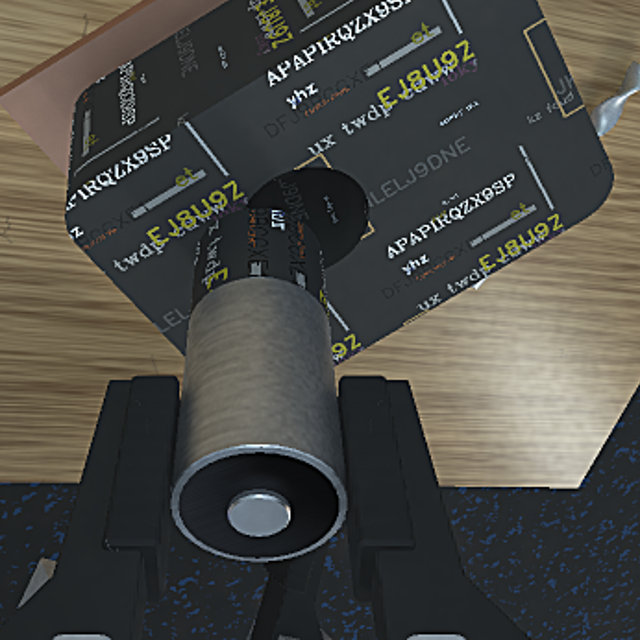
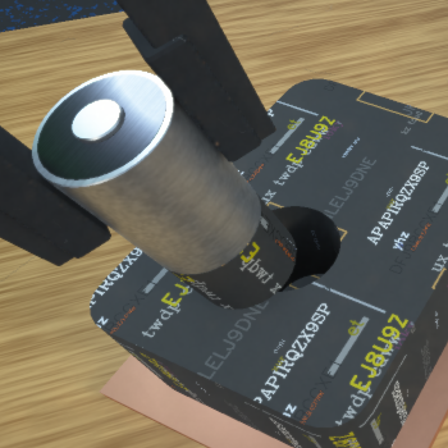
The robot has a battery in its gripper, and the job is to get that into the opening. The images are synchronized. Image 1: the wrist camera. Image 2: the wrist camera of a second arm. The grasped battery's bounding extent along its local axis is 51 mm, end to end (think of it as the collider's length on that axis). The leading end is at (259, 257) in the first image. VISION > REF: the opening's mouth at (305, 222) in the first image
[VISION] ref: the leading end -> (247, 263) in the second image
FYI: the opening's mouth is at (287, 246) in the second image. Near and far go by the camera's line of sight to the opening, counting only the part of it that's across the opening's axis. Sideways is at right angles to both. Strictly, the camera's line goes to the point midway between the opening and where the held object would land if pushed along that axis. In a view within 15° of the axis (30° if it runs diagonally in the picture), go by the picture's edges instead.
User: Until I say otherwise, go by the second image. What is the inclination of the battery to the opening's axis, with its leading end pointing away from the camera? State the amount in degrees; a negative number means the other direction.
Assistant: +1

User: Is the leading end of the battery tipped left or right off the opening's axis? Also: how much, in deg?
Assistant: 11 deg right

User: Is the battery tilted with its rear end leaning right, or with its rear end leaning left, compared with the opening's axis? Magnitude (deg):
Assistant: 11 deg left

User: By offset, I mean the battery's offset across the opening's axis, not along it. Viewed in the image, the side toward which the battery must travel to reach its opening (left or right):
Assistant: Right

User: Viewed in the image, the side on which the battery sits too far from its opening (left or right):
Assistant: Left

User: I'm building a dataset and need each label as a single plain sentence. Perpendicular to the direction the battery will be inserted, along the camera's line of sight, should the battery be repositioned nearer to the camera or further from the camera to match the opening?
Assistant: It should be repositioned further from the camera.

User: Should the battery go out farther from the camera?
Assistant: Yes
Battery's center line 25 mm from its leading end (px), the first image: (259, 360)
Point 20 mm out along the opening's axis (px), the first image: (330, 293)
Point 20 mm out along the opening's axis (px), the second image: (263, 195)
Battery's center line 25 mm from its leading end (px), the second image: (188, 207)
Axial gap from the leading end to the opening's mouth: 4.7 mm
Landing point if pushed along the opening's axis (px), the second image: (254, 274)
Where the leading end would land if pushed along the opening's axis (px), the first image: (254, 241)
